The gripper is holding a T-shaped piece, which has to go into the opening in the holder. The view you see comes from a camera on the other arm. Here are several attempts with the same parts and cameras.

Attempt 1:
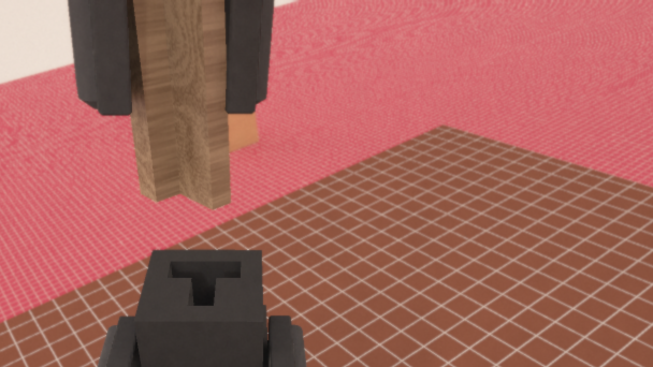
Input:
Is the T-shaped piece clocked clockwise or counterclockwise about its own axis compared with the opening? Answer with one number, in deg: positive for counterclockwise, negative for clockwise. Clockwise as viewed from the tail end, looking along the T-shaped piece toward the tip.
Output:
43

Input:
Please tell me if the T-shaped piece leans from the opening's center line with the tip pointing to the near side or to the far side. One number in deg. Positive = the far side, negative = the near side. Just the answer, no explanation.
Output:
-4

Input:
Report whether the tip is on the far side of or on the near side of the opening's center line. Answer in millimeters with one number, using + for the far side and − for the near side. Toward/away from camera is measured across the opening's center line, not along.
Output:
-1.6
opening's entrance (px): (203, 282)

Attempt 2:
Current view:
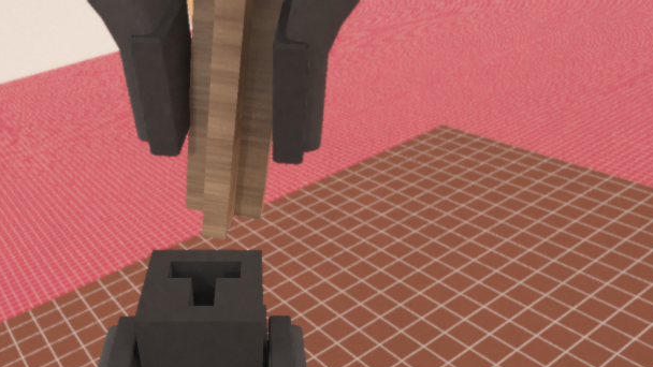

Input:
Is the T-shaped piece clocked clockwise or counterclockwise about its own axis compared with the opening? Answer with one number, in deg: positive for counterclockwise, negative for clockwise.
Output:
-8

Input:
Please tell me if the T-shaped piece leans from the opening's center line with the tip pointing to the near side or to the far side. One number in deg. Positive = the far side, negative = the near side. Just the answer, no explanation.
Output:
-3

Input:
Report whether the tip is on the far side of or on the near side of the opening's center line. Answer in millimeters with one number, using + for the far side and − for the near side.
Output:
-2.7
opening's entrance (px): (203, 282)

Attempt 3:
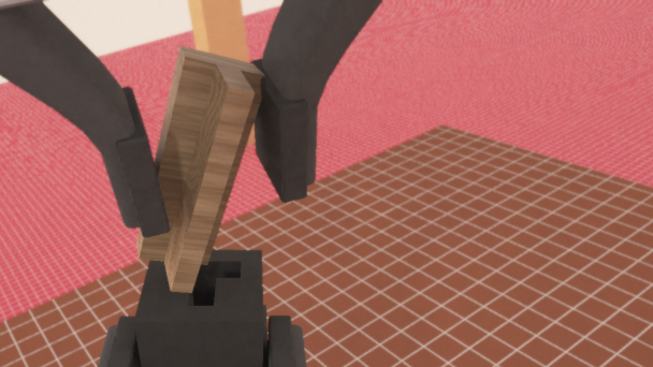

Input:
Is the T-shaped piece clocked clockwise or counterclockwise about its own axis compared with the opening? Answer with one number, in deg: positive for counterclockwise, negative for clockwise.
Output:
15

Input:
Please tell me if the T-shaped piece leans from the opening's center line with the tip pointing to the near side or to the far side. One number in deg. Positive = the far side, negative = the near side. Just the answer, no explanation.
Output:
3
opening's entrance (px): (203, 282)

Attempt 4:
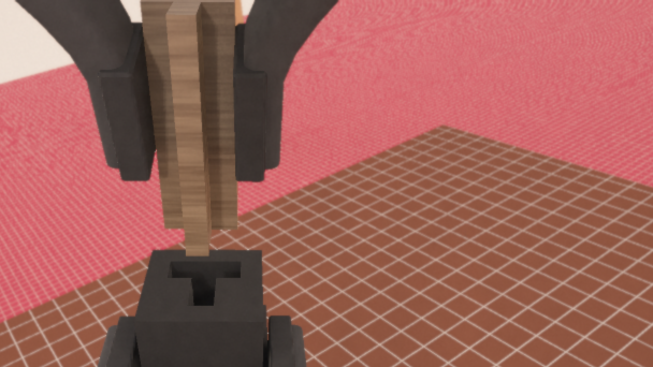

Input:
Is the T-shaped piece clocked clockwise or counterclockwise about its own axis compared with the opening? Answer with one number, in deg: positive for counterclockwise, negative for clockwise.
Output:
0

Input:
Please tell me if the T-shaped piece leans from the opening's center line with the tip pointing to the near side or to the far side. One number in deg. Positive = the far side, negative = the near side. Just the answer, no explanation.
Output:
0

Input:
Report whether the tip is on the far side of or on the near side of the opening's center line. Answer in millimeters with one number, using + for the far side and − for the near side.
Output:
0.0
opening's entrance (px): (203, 282)

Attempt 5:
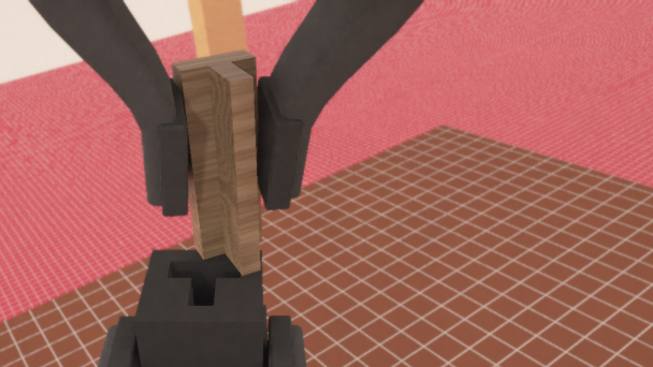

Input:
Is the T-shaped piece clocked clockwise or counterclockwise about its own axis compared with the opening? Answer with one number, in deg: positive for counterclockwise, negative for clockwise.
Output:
26

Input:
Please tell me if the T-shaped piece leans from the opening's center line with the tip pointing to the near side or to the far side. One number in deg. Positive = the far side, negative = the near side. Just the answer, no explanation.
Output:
2

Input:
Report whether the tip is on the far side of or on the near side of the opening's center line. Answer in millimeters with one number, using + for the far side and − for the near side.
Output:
9.5
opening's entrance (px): (203, 282)

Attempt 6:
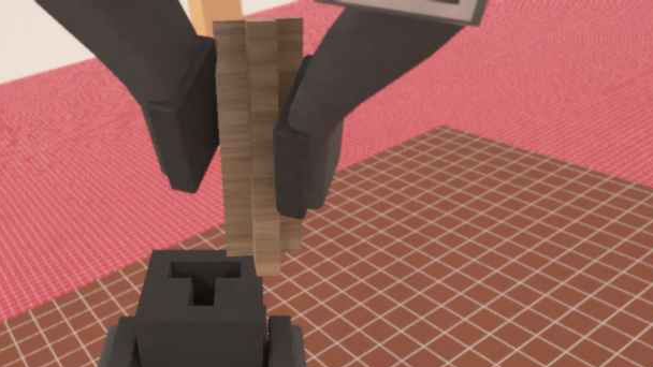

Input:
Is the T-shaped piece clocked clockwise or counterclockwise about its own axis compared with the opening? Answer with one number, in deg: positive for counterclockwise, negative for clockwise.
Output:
4

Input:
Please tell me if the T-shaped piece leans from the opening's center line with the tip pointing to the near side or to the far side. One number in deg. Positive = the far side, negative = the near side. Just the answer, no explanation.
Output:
-10

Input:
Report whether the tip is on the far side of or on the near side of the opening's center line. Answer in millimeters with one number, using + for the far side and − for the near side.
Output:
-6.8
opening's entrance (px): (203, 282)

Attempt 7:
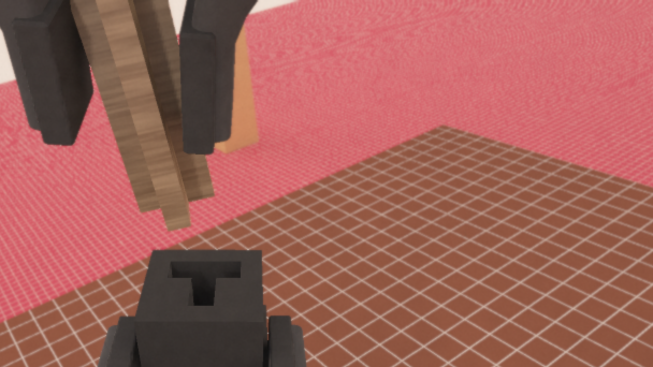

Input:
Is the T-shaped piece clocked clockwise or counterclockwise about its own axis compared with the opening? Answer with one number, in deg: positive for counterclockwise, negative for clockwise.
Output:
8

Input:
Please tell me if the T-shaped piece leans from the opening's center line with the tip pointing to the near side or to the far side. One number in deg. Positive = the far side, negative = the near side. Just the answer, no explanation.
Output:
-2

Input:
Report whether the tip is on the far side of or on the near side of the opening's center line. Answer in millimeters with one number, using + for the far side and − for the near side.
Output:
-1.0
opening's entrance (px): (203, 282)

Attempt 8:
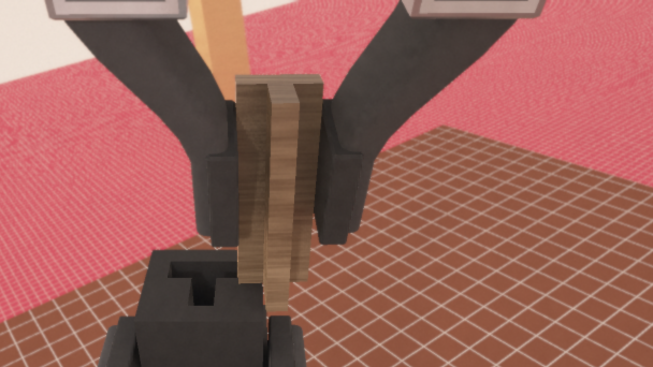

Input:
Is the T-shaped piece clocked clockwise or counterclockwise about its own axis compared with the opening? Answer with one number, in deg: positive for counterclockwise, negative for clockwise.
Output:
3

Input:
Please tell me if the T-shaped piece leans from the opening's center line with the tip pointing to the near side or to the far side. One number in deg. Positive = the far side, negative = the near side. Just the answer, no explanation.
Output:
0

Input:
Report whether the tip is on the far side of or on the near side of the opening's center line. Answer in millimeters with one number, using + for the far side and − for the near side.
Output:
-2.9
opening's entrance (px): (203, 282)
